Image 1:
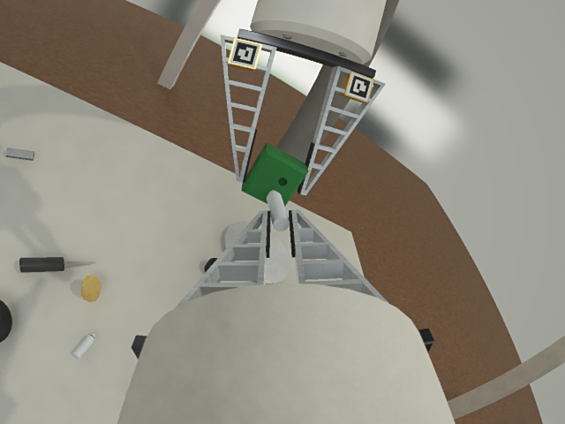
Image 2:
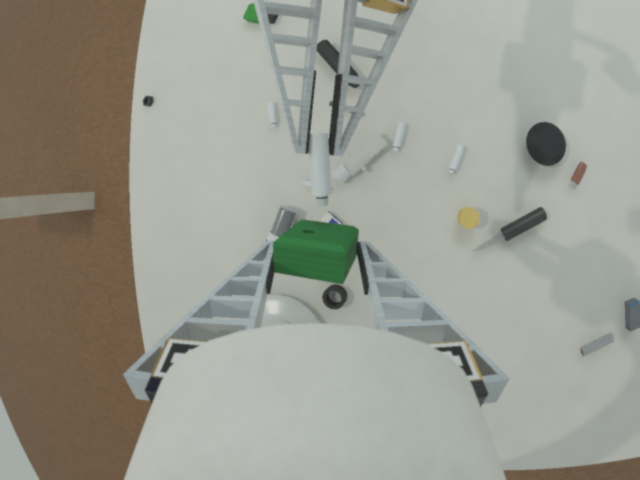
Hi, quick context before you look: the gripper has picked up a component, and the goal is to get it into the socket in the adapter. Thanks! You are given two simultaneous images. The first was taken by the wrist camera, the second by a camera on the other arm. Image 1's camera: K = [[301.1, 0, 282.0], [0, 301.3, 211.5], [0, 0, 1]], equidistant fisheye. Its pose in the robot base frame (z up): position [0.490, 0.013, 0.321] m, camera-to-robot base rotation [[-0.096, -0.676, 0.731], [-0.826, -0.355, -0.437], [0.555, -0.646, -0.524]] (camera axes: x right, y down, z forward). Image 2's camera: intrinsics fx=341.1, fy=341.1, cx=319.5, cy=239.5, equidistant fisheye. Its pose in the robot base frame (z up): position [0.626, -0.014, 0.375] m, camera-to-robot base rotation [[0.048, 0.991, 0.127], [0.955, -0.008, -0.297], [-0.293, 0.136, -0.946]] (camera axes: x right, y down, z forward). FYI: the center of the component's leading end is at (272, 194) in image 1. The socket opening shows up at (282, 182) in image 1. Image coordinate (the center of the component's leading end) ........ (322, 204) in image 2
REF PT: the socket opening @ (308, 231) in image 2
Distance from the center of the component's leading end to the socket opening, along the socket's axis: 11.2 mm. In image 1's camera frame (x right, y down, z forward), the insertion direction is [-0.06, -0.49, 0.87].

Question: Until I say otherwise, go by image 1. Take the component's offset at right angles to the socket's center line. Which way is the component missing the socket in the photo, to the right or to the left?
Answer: It's missing it to the left.

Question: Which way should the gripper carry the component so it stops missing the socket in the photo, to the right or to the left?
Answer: It should carry it to the right.

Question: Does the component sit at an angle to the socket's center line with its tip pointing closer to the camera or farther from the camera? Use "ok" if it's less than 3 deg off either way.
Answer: Closer

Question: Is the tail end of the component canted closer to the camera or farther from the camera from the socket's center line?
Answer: Farther

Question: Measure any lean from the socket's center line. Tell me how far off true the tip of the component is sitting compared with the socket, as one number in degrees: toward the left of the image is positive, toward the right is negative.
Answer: 6°

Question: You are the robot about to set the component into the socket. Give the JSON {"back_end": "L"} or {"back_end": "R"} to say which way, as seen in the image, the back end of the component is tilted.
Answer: {"back_end": "R"}
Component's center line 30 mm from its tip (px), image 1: (280, 223)
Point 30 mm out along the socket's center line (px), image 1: (285, 204)
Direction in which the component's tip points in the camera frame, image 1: [-0.17, -0.55, 0.82]
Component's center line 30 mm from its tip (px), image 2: (317, 136)
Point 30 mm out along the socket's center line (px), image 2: (312, 162)
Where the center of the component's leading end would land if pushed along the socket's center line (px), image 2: (321, 228)
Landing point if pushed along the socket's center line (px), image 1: (272, 186)

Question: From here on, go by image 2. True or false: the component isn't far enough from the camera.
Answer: False
